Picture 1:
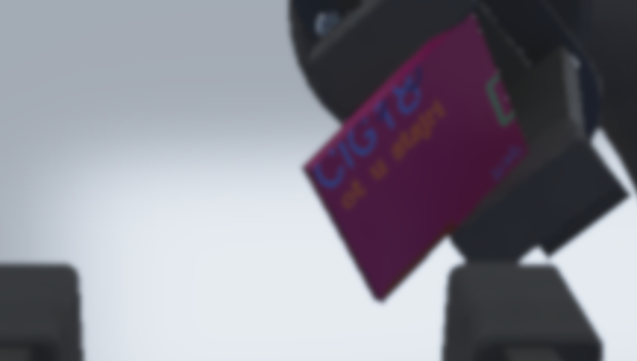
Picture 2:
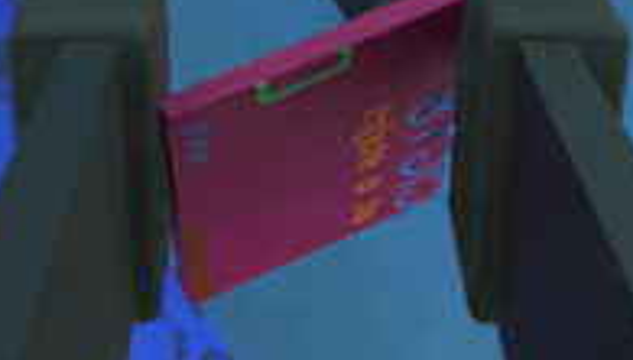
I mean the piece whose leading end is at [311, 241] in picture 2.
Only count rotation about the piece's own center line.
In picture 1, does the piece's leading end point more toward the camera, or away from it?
toward
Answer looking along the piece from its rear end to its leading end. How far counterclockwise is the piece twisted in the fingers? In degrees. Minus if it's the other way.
+26
